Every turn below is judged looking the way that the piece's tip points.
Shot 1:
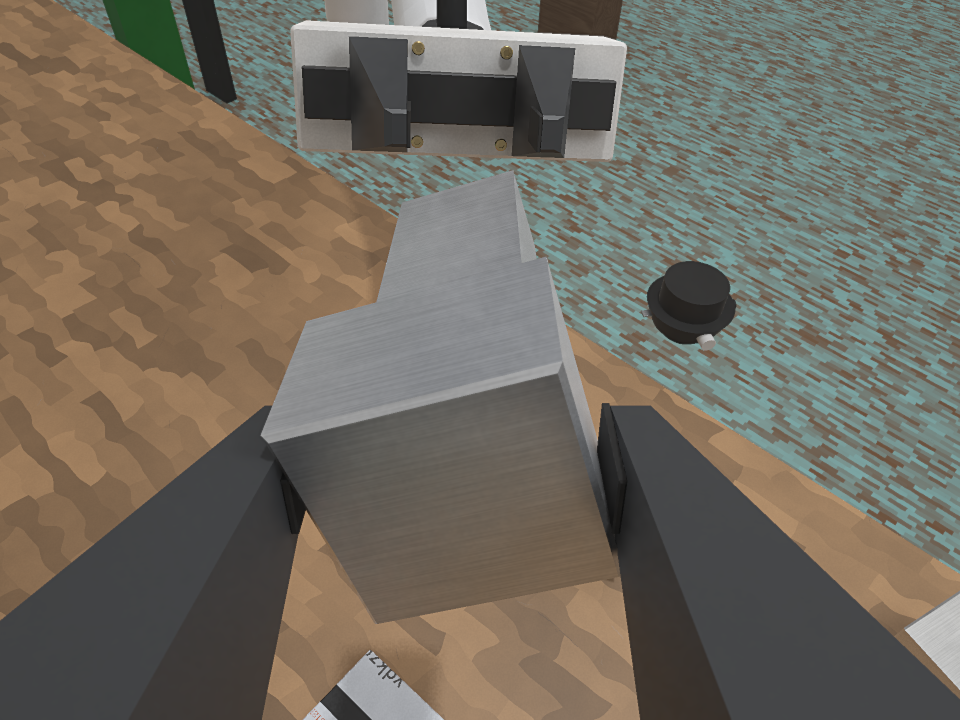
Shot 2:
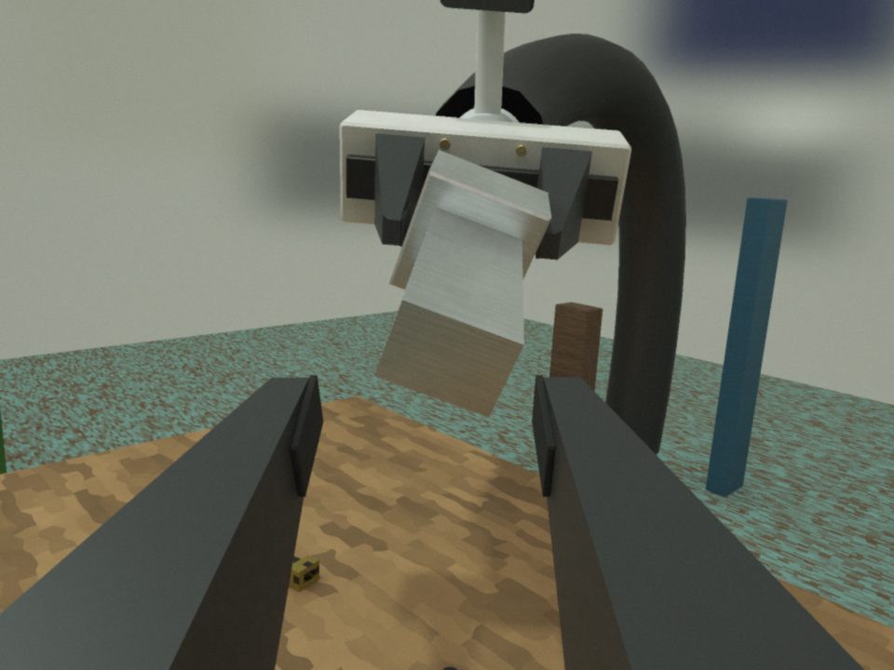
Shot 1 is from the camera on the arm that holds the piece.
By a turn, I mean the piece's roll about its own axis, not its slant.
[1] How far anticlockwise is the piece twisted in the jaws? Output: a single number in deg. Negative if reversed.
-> 17
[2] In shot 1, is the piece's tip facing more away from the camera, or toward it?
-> Away
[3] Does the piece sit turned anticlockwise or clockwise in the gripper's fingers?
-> Anticlockwise
